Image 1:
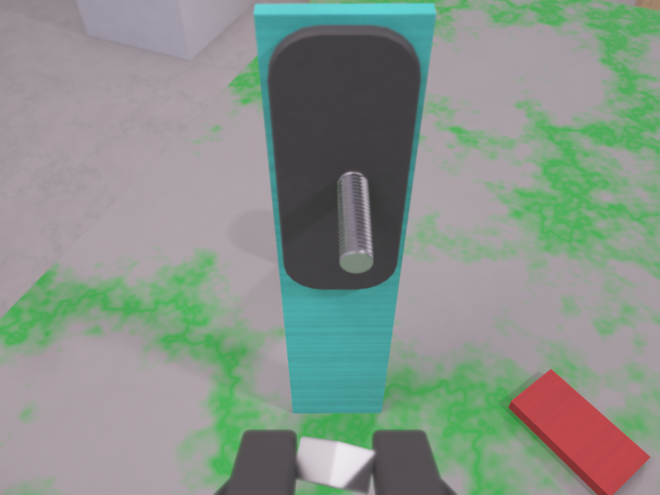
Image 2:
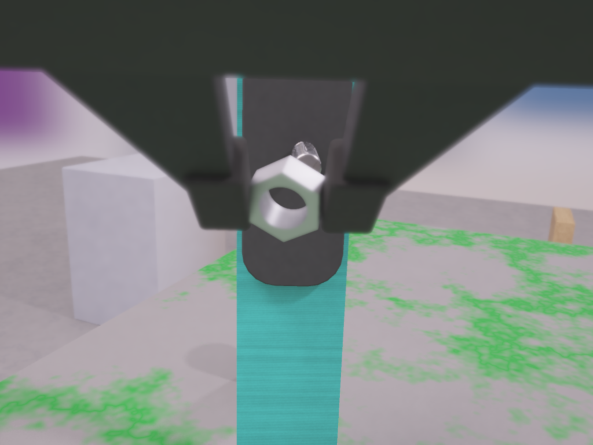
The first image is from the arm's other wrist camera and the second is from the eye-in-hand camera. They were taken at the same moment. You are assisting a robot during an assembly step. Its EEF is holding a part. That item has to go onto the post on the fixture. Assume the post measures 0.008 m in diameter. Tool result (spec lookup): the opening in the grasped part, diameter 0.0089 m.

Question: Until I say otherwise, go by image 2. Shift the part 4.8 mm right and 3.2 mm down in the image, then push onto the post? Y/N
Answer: No. Tilt the part's tail end 12° right and 18° up in the image, pivoting on its leading end. Then make that move, and slide it straight on.

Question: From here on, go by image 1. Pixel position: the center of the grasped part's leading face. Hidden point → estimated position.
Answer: (338, 445)

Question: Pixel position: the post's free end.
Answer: (356, 263)

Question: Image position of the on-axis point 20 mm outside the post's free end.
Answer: (360, 336)

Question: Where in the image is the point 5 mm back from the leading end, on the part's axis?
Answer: (333, 475)

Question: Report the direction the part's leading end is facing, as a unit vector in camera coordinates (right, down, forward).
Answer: [0.20, -0.90, 0.39]

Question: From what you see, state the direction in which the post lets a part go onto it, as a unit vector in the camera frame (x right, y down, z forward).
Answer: [-0.01, -0.74, 0.67]

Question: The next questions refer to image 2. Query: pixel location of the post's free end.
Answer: (307, 167)

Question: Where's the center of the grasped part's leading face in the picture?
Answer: (290, 189)

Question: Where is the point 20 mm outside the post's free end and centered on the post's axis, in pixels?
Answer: (310, 181)

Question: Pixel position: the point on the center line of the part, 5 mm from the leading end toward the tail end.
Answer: (285, 203)

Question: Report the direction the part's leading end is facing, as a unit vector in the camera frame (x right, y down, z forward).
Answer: [0.20, -0.54, 0.82]

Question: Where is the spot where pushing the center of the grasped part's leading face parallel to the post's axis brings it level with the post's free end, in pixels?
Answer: (289, 156)

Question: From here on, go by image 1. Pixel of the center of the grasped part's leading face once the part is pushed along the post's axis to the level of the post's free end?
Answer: (335, 254)

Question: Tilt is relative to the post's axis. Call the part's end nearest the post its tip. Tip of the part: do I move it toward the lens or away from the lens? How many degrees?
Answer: Away from the lens, 18°

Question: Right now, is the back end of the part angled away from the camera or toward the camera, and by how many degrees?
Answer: Away from the camera, 18 degrees
